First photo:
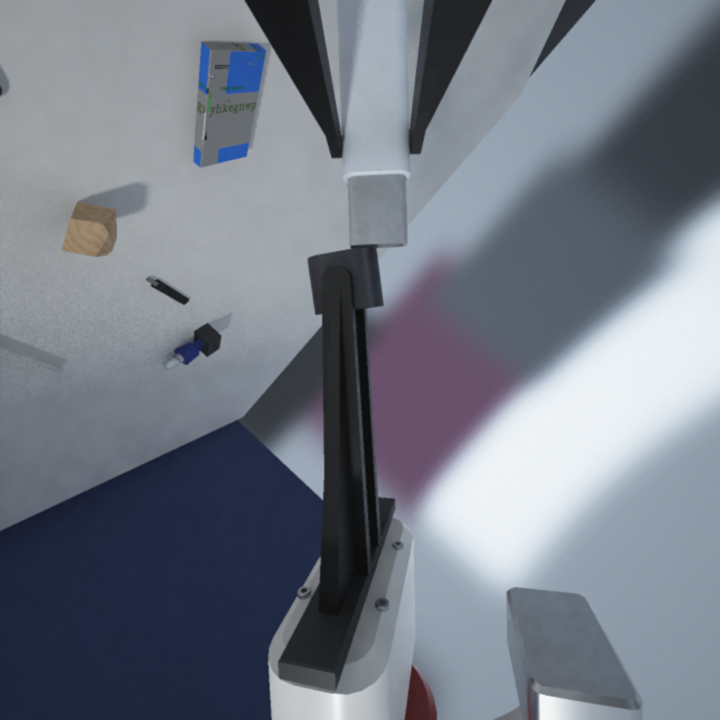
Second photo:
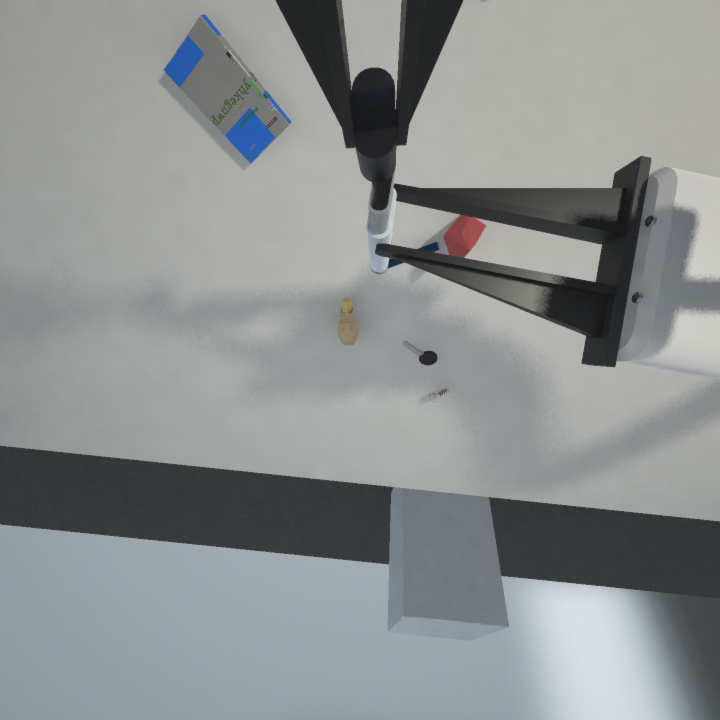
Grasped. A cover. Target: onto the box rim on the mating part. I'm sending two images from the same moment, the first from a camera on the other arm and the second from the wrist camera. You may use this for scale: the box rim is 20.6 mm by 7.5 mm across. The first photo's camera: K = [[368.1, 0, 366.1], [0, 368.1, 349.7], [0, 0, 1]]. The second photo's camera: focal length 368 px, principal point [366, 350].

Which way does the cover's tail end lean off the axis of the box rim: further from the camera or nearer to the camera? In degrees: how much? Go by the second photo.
Nearer, 5.3 degrees

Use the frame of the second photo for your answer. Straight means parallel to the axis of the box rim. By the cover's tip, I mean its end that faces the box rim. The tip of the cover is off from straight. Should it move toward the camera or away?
toward

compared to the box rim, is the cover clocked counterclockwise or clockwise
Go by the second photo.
counterclockwise

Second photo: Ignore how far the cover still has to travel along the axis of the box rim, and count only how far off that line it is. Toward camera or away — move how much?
14.2 mm toward the camera.
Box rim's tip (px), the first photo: [378, 246]
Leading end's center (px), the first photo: [341, 253]
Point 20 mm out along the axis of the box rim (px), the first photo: [380, 302]
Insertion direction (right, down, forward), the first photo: [-0.03, -1.00, -0.07]
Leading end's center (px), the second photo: [377, 145]
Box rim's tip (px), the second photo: [381, 186]
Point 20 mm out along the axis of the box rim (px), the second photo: [382, 157]
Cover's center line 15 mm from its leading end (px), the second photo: [375, 123]
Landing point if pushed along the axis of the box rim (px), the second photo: [377, 147]
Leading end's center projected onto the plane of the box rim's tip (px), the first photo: [341, 249]

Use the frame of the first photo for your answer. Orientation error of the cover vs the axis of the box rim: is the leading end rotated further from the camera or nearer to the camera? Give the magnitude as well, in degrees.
Nearer, 1.0 degrees
